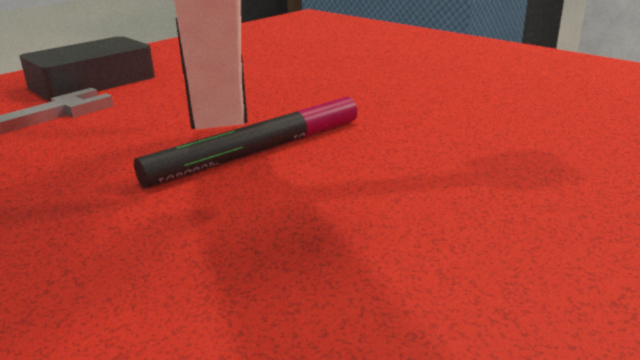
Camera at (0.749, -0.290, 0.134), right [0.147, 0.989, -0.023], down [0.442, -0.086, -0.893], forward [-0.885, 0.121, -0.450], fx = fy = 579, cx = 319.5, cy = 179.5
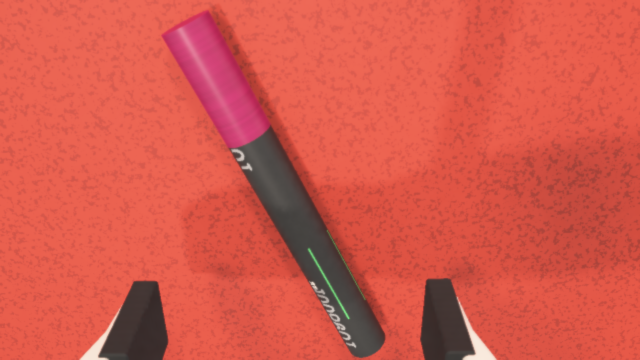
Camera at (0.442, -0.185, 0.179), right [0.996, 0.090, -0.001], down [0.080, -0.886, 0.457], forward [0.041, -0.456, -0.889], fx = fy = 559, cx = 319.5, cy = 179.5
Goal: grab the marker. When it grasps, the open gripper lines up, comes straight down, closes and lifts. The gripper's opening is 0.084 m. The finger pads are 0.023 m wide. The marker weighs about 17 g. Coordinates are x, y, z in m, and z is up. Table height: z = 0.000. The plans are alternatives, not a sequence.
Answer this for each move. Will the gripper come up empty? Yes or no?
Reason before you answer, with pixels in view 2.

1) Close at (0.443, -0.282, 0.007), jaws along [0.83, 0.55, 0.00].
Open fingertips: (197, 247) and (405, 148)
Their height above the table: 0.007 m
Way in: clear.
The fingers overlap it by 0.009 m from their tips.
Width at the pads: 0.016 m
Once gripped, the pads press on it head-on.
Weight: about 17 g
Center of mass: (288, 205), 0.000 m horizontally from the middle of where it's gripped
The pads can hold that.
Answer: No

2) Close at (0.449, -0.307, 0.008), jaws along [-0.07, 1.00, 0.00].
Open fingertips: (305, 345) and (309, 157)
Their height above the table: 0.008 m
Way in: a finger hits the marker at (269, 163).
Answer: Yes
